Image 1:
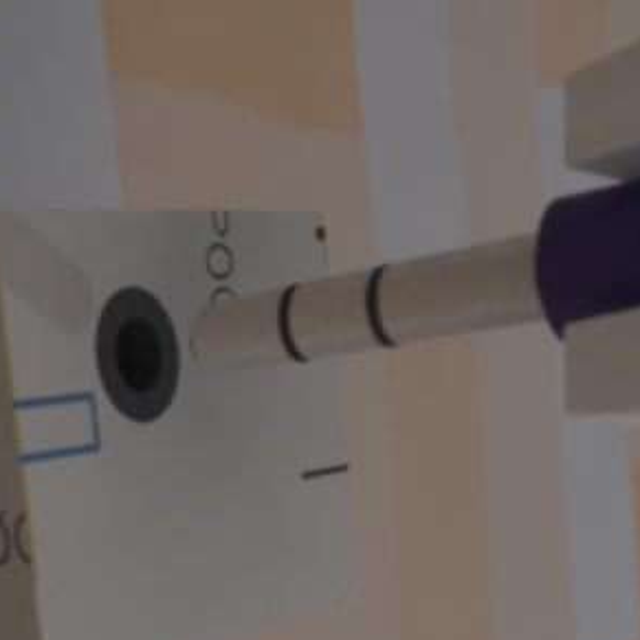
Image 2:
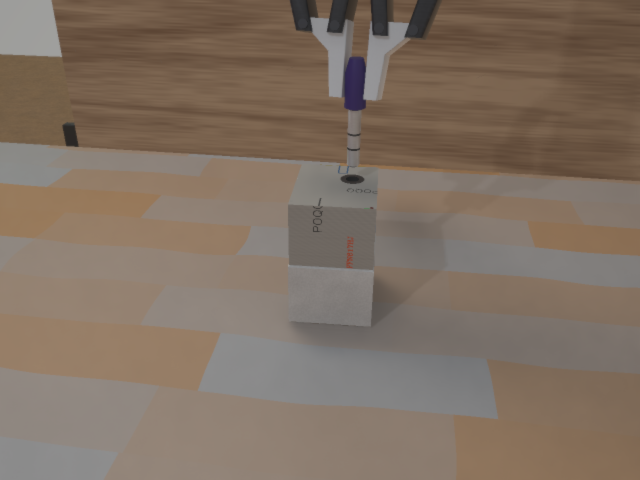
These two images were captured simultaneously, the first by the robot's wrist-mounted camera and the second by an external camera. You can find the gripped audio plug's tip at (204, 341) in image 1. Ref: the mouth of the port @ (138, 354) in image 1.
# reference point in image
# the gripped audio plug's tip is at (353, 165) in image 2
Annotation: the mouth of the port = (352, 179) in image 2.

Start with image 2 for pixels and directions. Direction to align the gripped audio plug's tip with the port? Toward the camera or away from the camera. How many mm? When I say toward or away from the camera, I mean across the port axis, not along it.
0.2 mm toward
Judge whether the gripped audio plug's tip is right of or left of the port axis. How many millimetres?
0.0 mm
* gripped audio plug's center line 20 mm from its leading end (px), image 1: (430, 298)
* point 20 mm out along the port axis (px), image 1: (342, 315)
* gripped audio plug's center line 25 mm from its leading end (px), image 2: (354, 117)
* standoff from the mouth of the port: 7.2 mm
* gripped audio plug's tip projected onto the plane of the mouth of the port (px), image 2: (352, 179)
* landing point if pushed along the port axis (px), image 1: (137, 354)
